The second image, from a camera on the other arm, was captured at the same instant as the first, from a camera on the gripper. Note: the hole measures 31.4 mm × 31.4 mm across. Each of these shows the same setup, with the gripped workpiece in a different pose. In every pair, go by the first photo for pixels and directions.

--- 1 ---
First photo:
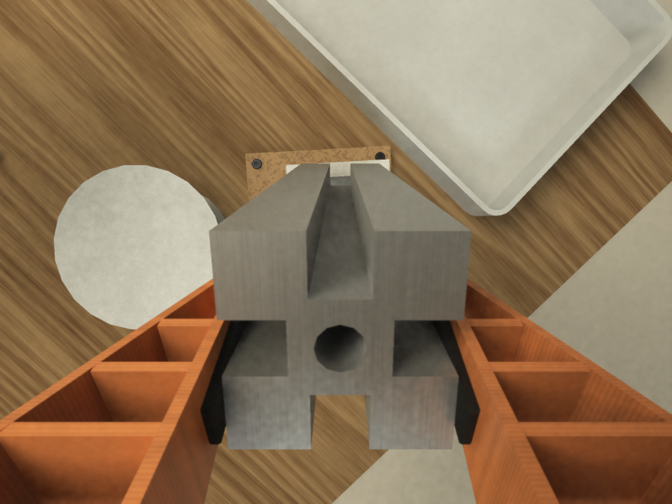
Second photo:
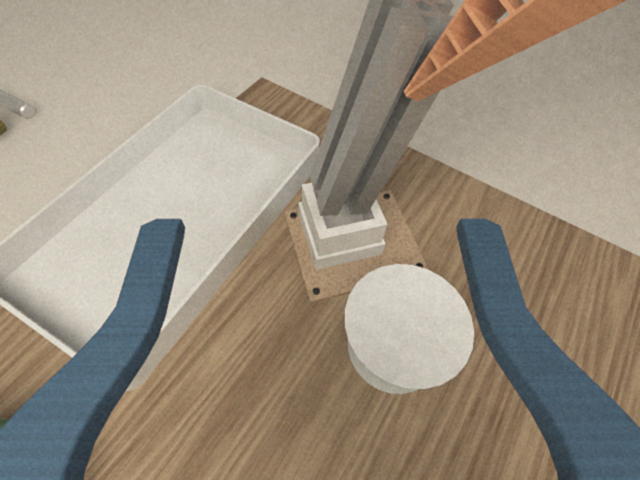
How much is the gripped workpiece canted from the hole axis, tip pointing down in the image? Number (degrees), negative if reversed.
-11
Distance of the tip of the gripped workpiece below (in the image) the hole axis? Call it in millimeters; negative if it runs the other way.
-4.5
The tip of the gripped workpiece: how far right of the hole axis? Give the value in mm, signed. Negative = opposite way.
-0.8
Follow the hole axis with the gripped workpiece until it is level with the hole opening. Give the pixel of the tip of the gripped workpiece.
(339, 203)
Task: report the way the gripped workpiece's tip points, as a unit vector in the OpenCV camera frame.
[0.00, -0.27, 0.96]

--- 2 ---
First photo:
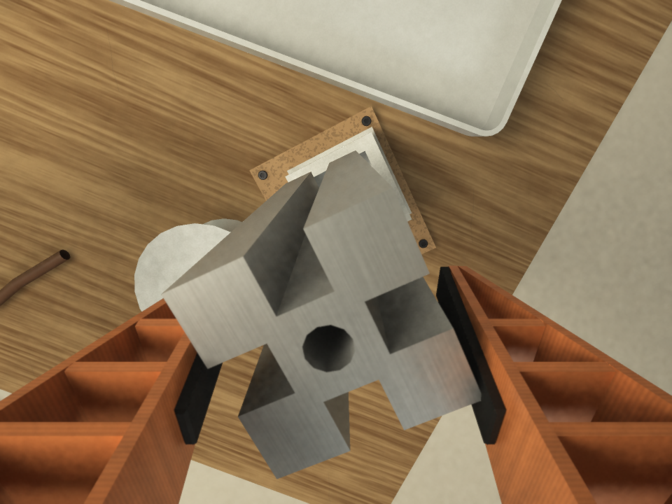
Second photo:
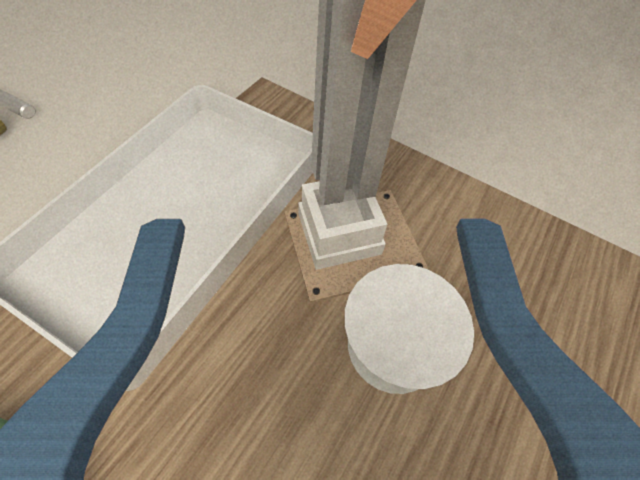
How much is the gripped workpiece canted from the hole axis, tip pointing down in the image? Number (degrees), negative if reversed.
0
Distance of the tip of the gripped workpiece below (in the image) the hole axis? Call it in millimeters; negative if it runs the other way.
-2.2
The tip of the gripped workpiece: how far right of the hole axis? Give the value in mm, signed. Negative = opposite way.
-4.3
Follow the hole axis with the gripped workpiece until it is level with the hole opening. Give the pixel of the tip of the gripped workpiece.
(339, 193)
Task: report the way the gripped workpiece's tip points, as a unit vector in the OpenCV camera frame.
[0.00, -0.27, 0.96]

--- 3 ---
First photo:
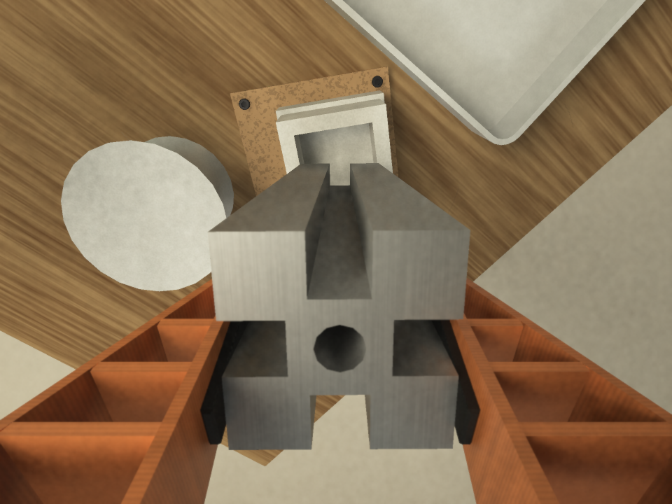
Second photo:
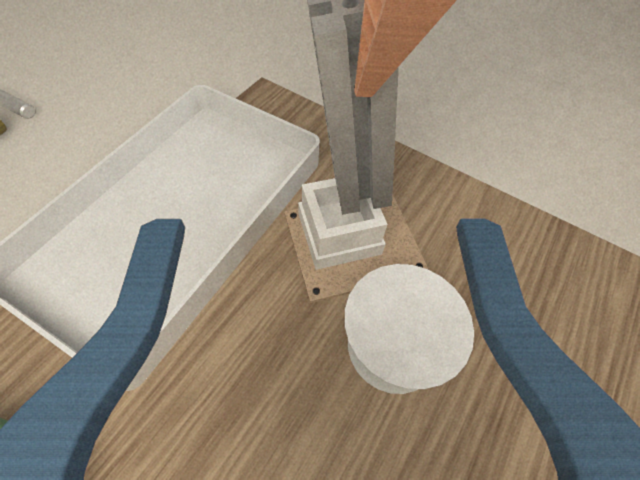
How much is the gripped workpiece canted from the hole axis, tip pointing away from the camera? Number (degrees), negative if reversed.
+10
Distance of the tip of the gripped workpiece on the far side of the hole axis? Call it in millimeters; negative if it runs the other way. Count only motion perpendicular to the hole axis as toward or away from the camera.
+10.6
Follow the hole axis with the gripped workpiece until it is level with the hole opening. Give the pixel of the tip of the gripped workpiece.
(339, 192)
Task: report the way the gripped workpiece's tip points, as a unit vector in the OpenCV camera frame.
[0.00, -0.27, 0.96]

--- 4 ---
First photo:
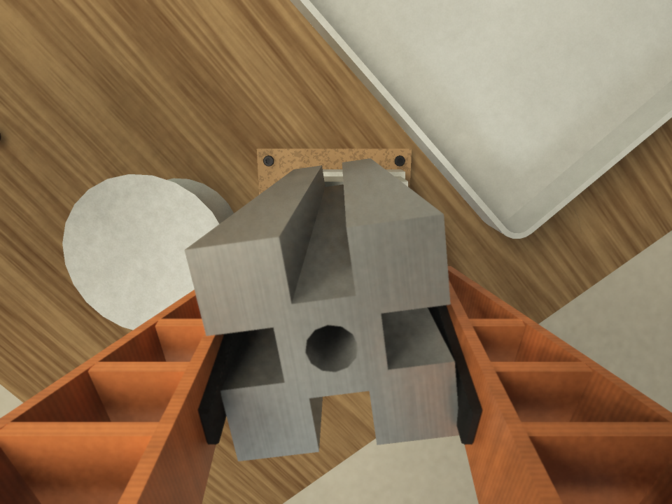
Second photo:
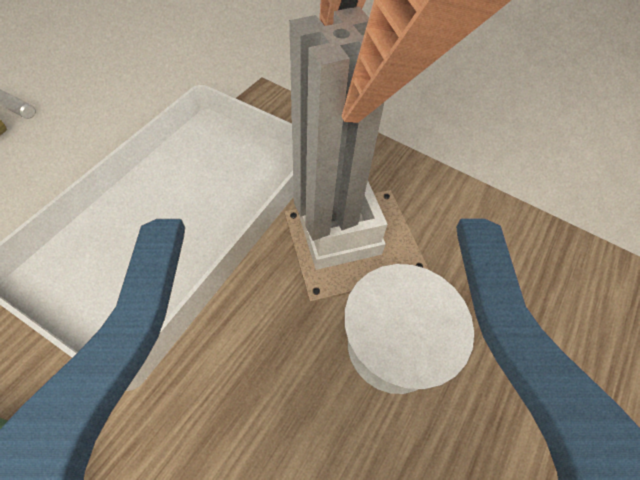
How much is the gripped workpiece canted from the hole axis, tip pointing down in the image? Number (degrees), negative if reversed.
0
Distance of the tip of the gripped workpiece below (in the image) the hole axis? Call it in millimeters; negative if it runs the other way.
-13.8
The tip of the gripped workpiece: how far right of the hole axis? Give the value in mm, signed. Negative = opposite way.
-6.3
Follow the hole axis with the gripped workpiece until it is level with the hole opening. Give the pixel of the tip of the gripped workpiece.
(337, 201)
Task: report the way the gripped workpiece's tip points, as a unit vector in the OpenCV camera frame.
[0.00, -0.27, 0.96]

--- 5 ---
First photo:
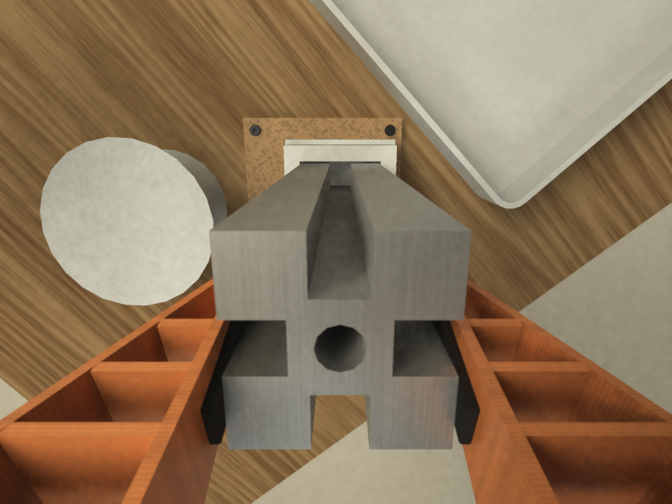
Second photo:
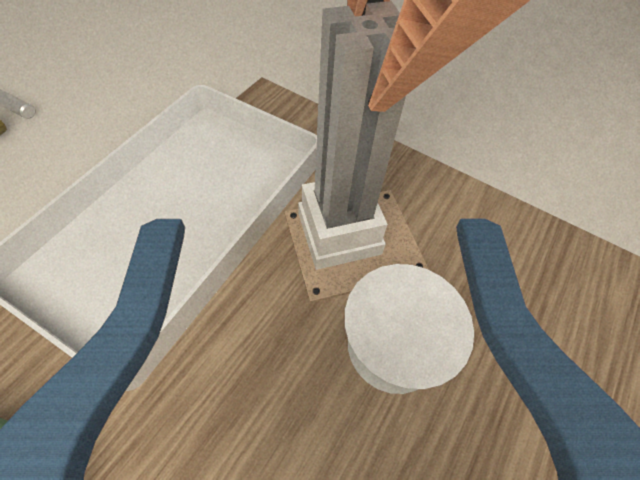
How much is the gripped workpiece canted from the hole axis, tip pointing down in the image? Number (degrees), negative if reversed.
0
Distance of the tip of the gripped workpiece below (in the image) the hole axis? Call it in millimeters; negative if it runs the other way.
0.0
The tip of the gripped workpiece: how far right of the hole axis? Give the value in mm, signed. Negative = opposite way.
0.0
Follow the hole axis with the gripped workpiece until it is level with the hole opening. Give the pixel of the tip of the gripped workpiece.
(340, 201)
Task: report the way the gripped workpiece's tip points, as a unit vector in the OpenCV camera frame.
[0.00, -0.27, 0.96]
